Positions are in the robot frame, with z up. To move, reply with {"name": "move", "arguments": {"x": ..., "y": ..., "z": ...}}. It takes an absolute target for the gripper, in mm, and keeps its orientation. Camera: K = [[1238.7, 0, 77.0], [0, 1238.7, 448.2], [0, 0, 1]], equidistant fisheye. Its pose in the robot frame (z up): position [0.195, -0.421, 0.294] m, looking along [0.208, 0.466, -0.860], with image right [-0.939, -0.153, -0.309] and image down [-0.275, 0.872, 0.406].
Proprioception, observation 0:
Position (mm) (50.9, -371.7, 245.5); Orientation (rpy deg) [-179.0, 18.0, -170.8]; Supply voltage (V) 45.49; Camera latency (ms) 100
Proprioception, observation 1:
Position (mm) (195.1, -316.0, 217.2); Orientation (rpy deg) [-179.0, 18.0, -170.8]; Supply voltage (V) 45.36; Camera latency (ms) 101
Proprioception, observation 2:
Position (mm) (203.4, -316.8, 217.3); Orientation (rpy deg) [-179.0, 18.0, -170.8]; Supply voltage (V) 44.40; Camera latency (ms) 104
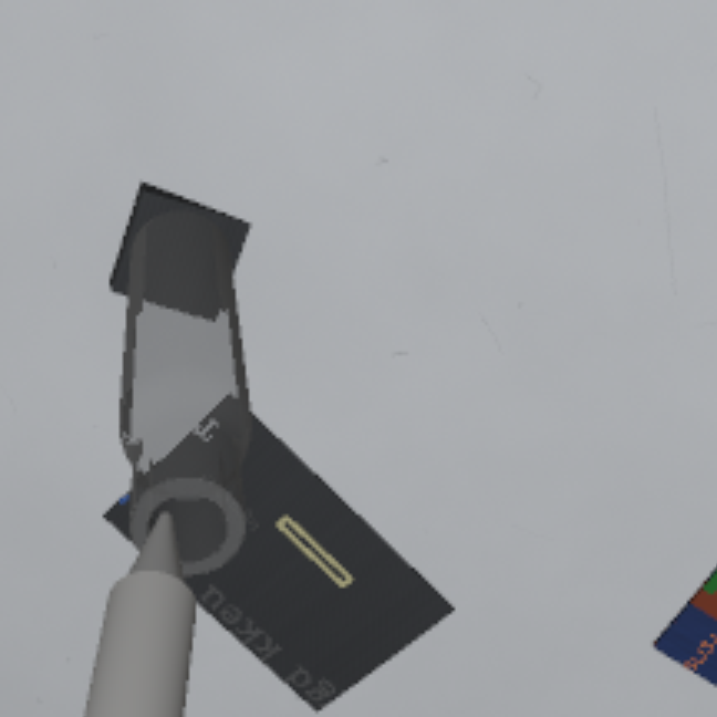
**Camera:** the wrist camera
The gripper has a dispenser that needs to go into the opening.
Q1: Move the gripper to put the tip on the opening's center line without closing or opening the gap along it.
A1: {"name": "move", "arguments": {"x": 198.5, "y": -308.8, "z": 215.7}}

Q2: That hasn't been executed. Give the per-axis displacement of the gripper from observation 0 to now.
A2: (152.5, 54.9, -28.2)

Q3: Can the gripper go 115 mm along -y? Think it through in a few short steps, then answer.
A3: Now at (203.4, -316.8, 217.3)
Move by (0.0, -115.0, 0.0)
x: 203.4 + 0.0 = 203.4
y: -316.8 - 115.0 = -431.8
z: 217.3 + 0.0 = 217.3
Final answer: {"name": "move", "arguments": {"x": 203.4, "y": -431.8, "z": 217.3}}
